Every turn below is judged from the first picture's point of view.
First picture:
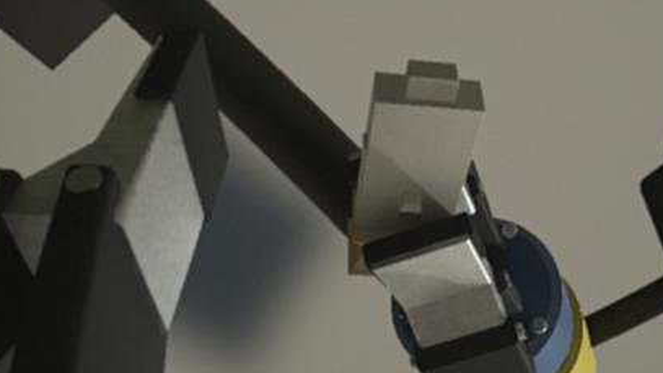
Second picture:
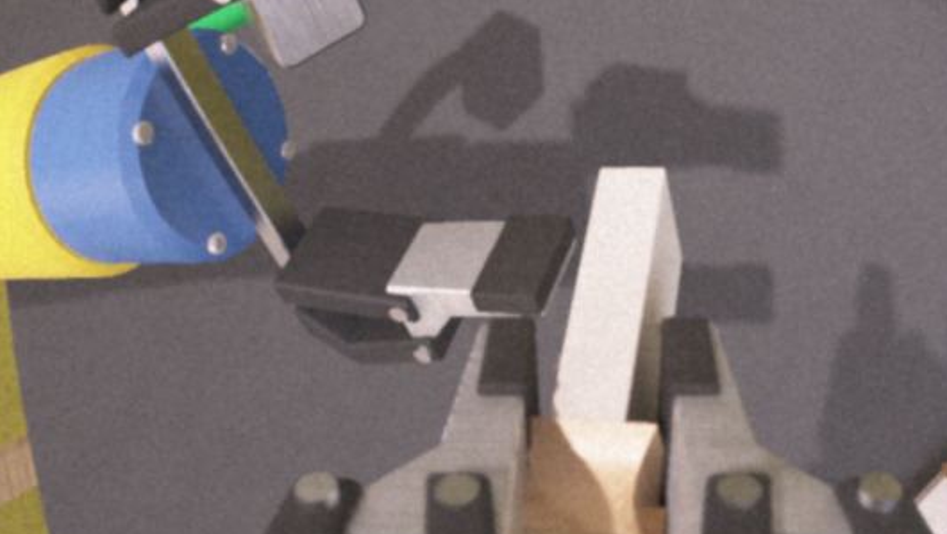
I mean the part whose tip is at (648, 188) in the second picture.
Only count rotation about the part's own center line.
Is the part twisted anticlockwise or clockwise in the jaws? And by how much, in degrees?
11 degrees clockwise
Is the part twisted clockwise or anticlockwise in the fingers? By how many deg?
11 degrees clockwise
